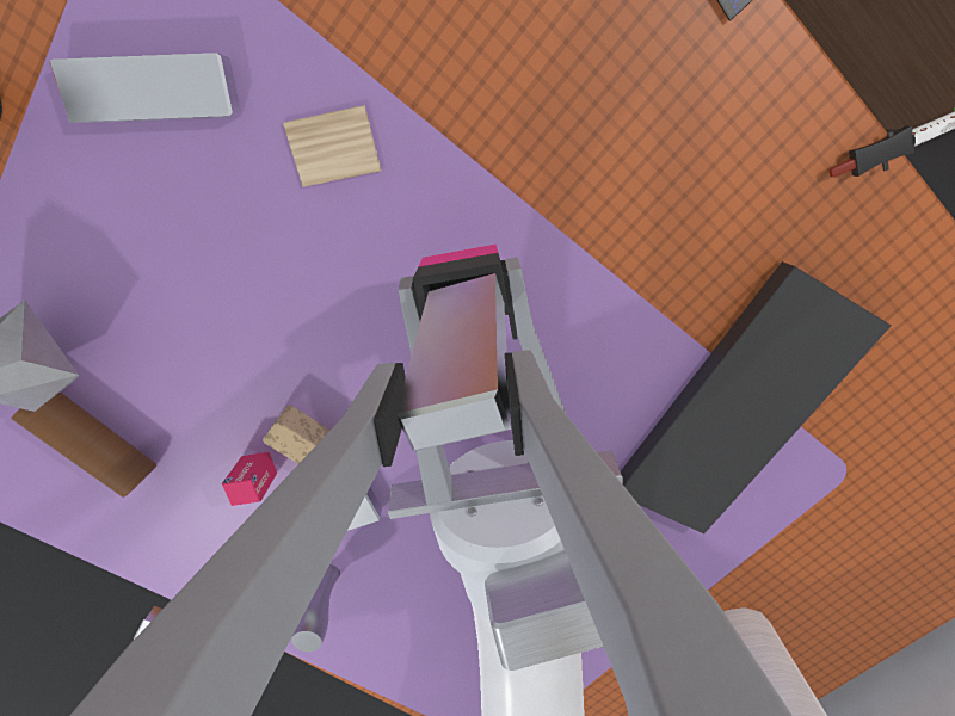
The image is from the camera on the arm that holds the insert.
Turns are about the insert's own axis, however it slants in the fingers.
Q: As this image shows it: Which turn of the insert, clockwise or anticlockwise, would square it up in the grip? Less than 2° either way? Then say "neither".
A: Clockwise

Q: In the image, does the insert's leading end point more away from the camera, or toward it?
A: Away

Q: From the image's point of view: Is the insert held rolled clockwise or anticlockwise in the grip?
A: Anticlockwise

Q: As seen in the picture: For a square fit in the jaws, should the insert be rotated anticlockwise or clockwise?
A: Clockwise
